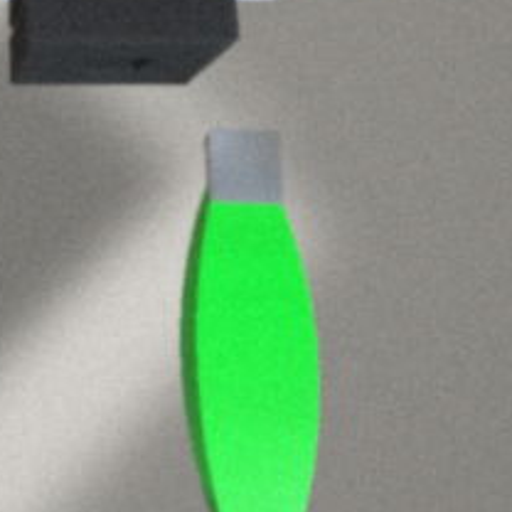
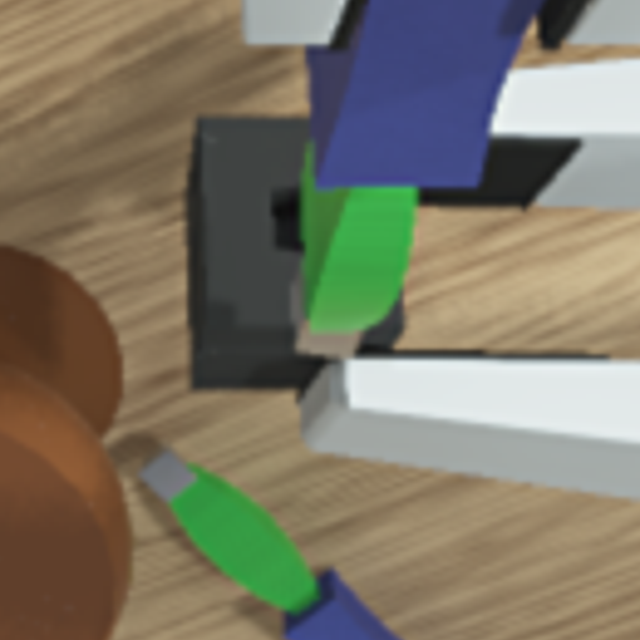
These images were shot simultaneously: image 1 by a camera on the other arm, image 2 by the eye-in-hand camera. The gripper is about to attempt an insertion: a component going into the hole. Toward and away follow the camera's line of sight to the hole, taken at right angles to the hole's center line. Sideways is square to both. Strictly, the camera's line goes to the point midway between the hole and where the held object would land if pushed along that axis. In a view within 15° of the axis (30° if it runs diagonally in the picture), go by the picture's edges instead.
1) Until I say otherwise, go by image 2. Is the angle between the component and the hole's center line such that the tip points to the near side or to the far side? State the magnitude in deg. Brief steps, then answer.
If it were straight, the component would be seen about 20° from end-on
It's seen about 21° from end-on
Its tail end leans 21 - 20 = 1° to the far side, so its tip points to the near side
So: near side, 1°
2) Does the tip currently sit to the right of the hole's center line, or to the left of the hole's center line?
right
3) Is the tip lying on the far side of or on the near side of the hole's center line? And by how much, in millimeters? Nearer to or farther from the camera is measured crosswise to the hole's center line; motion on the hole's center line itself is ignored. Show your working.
Image 2: tip at x=320, y=321, hole at x=298, y=217
Image 1: tip at x=236, y=133, hole at x=114, y=66
Let g be the gap along the axis, d the offset away from image 2's camera, and s the offset to the right in image 2
s ≈ 5.2 mm
In image 2 it looks -8.5 mm out along the axis: 0.38 g + 0.92 d - 0.04 s = -8.5
In image 1 it looks 8.4 mm out along the axis: 0.97 g - 0.14 d - 0.21 s = 8.4
Solving: g = 8.0 mm, d = -12.3 mm
So: near side, 12.3 mm
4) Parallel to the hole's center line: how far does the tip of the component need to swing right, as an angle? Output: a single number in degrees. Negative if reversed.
-2
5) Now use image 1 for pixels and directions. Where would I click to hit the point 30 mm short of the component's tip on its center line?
x=249, y=414
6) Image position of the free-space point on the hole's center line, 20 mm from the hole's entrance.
x=124, y=240
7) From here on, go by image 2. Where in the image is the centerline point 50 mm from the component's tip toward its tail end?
x=403, y=54
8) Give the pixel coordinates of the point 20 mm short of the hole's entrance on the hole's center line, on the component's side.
x=324, y=134
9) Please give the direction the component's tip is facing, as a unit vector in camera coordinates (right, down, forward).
[0.03, 0.41, 0.91]
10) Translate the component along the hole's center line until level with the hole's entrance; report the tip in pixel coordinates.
x=310, y=347
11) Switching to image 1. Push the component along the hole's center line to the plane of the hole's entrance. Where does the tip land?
x=230, y=65
